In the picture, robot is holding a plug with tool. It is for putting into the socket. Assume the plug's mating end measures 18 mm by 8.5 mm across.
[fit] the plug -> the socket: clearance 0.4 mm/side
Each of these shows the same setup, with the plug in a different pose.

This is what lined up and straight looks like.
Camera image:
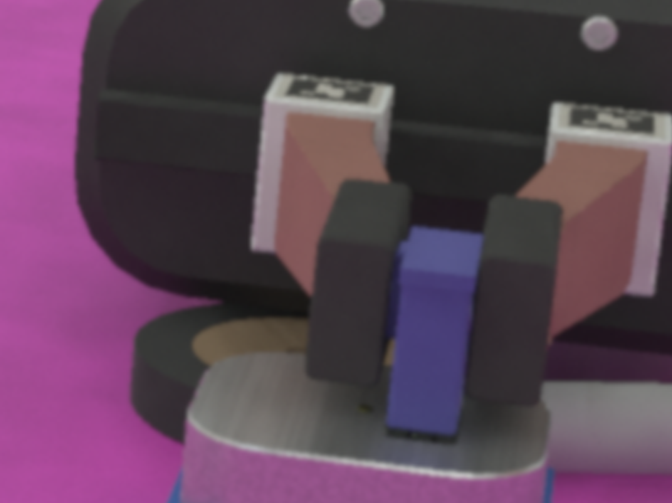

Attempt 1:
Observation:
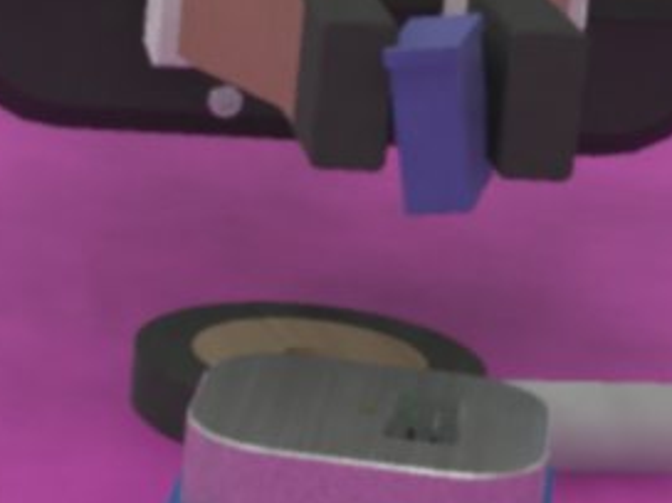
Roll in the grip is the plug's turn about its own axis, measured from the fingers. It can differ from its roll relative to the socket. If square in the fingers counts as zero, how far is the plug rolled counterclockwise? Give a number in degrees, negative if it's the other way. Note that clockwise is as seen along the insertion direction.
-19

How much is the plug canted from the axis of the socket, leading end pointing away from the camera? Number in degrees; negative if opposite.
0

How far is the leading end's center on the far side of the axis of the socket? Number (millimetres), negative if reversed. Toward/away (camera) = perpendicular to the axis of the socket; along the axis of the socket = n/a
2.8

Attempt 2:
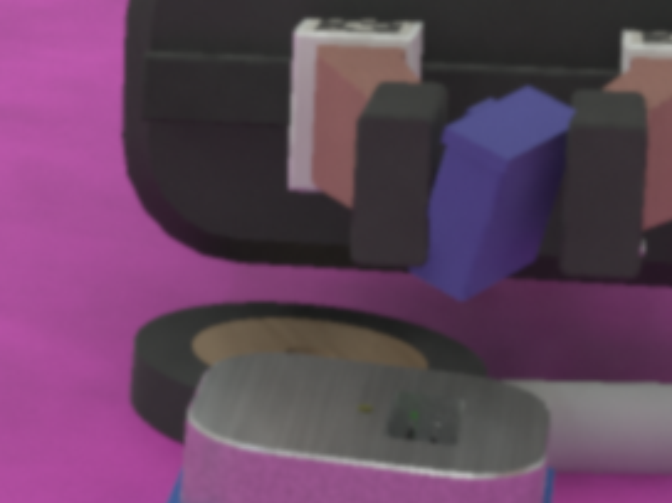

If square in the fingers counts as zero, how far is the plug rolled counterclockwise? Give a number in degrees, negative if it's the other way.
-28

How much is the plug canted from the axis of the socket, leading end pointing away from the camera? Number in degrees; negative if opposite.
13

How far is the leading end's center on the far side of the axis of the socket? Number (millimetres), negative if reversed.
2.3

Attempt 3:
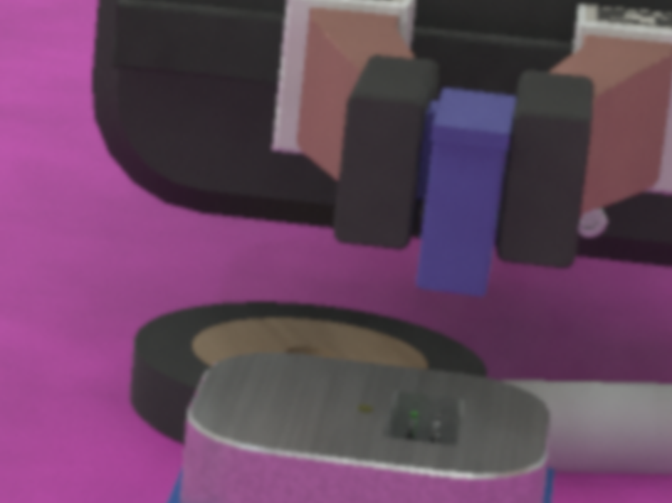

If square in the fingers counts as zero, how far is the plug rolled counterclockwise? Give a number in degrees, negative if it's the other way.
0

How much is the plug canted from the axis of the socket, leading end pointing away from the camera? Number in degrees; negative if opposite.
1

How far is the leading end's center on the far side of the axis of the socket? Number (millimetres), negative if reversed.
-0.7

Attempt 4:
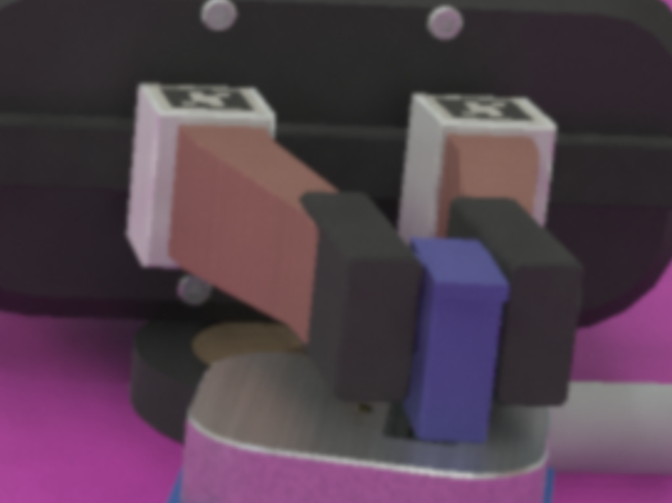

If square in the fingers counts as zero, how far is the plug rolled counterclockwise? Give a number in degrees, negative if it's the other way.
-5

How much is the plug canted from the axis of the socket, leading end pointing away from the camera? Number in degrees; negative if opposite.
0

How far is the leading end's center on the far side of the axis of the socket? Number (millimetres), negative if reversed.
-0.1

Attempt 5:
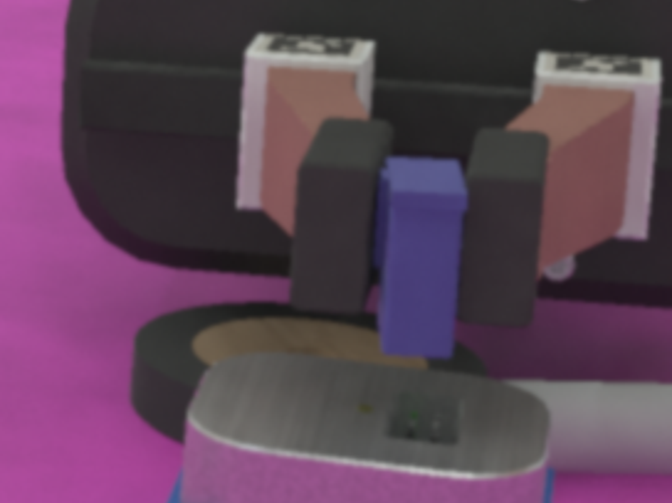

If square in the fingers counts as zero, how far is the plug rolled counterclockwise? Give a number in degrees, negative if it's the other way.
6

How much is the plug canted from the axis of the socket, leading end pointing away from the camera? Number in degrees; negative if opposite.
-2

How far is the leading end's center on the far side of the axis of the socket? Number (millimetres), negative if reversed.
-1.0

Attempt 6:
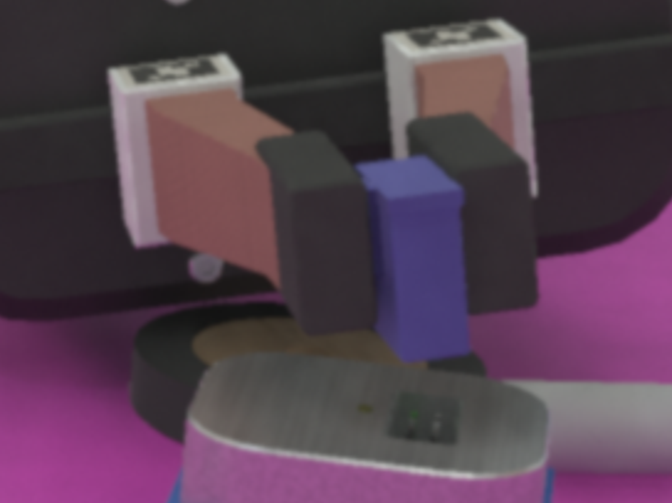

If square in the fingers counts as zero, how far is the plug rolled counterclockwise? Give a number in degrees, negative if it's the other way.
2

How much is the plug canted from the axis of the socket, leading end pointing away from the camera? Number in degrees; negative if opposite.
0

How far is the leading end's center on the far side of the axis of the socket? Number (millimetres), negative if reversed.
-4.9

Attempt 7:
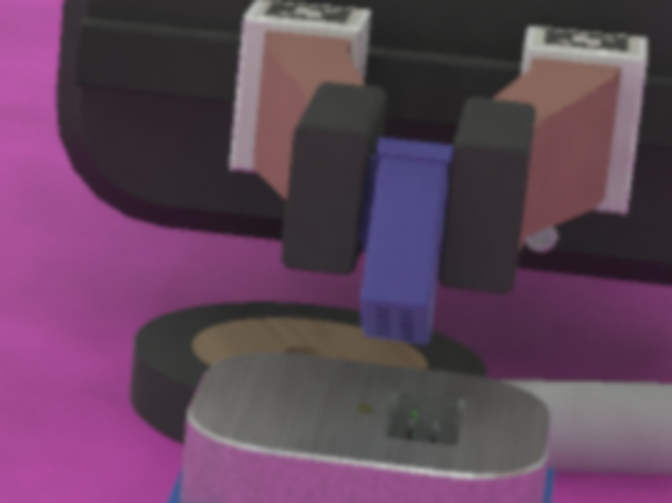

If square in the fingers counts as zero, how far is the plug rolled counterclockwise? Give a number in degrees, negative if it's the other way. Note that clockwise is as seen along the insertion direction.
0

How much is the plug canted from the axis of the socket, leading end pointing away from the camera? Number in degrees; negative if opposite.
-32
